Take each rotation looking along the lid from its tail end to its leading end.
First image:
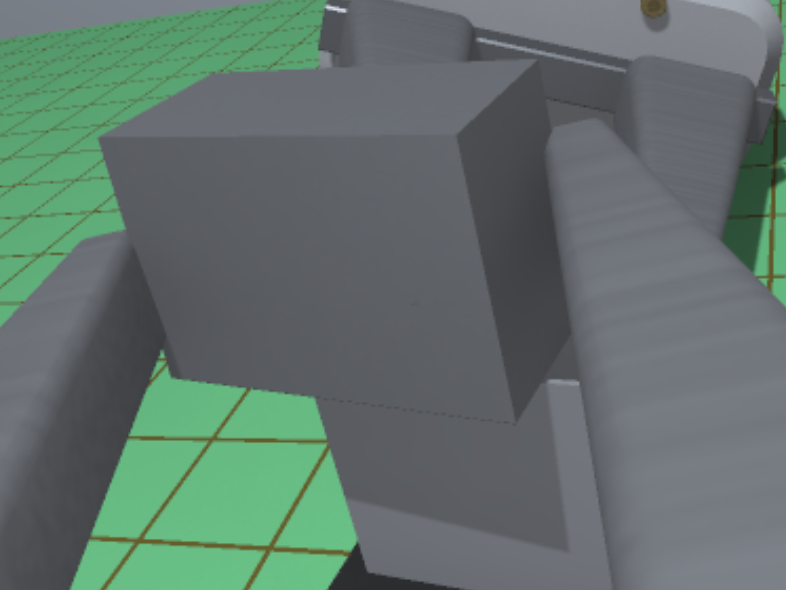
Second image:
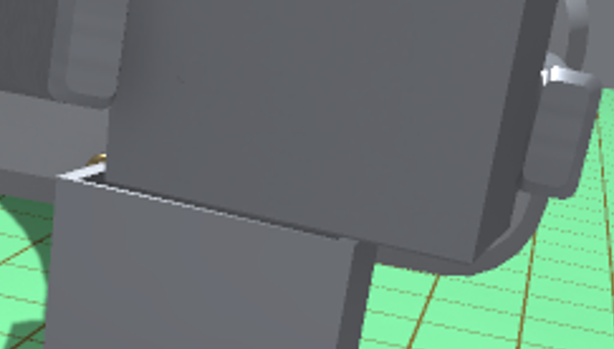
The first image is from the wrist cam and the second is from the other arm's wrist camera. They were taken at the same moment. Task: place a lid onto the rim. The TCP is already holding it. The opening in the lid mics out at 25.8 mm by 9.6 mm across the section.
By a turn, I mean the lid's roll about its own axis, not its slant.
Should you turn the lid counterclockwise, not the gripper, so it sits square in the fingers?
Yes
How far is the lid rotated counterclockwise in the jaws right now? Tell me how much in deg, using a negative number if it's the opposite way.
-24
